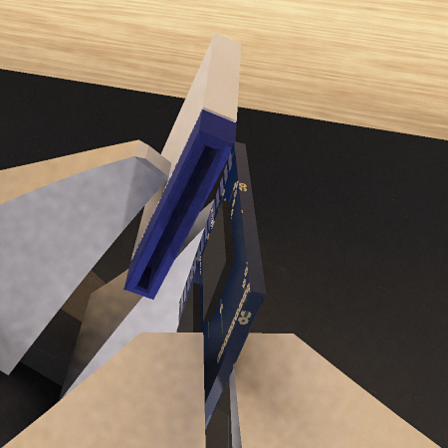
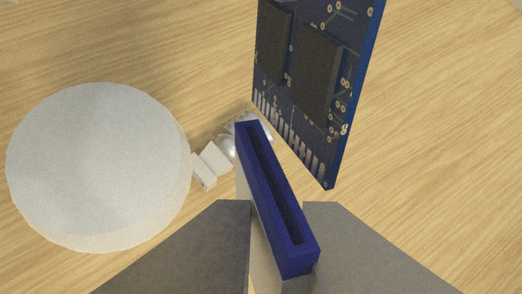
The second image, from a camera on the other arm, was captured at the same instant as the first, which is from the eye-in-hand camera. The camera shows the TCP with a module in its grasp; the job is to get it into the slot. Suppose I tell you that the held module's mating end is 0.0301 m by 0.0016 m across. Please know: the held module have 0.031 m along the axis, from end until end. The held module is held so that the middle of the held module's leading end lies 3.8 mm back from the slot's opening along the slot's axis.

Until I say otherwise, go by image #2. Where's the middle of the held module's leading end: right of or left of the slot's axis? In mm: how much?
right, 2.4 mm
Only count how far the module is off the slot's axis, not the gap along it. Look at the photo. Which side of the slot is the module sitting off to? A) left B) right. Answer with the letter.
B
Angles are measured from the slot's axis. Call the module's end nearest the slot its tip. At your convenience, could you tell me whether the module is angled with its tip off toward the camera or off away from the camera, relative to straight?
Toward
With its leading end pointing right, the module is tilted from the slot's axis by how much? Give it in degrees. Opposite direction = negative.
-2
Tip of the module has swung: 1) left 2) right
1
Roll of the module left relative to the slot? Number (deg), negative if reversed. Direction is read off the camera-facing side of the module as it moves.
-7
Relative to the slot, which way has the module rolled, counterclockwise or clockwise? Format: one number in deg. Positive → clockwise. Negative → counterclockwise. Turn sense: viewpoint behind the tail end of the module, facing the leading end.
-7
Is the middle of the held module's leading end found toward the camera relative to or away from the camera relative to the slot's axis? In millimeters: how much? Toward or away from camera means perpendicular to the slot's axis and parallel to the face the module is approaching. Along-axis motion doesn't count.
away, 5.9 mm
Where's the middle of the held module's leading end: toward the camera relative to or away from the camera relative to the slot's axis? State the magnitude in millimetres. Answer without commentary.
away, 5.9 mm
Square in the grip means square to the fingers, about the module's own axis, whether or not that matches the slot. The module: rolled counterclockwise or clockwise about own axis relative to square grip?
clockwise
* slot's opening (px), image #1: (173, 225)
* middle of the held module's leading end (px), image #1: (209, 229)
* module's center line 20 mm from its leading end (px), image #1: (212, 324)
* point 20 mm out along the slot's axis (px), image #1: (156, 317)
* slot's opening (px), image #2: (269, 173)
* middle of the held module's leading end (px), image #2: (285, 138)
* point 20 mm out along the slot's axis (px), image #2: (277, 77)
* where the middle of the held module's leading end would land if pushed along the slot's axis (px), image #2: (284, 153)
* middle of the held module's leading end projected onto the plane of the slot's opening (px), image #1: (211, 214)
